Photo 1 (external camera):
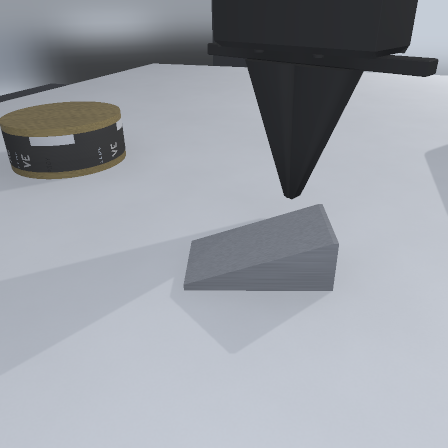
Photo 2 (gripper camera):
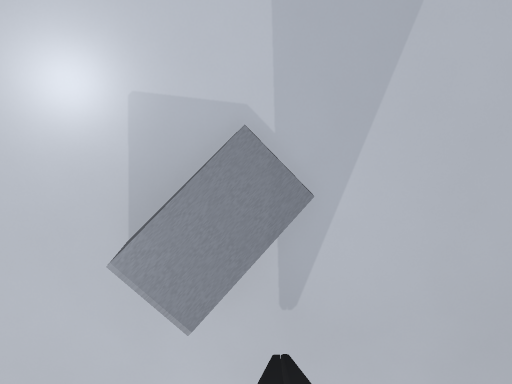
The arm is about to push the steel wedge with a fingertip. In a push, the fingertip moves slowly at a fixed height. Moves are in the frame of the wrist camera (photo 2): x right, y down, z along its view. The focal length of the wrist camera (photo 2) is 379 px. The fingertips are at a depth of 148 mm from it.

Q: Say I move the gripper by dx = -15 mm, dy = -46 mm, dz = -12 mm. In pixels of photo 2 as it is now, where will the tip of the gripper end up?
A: (241, 248)

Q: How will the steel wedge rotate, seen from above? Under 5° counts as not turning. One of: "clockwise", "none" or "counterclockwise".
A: counterclockwise

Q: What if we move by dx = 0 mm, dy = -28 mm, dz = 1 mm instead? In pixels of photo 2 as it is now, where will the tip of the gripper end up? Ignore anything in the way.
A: (280, 289)
